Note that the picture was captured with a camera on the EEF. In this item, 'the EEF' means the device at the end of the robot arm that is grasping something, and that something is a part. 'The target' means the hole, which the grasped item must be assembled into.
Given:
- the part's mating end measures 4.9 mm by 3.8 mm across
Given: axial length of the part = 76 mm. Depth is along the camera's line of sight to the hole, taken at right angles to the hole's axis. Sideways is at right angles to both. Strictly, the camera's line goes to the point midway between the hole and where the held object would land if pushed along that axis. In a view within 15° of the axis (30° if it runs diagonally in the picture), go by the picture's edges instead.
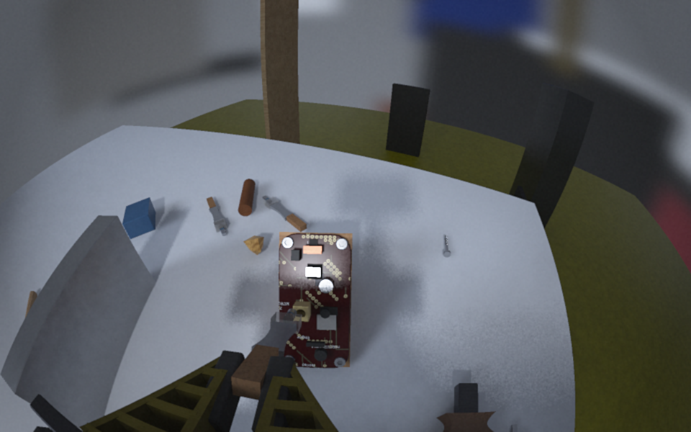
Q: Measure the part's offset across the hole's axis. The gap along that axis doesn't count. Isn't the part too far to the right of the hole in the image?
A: No
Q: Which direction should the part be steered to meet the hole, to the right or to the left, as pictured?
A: It should be steered to the right.
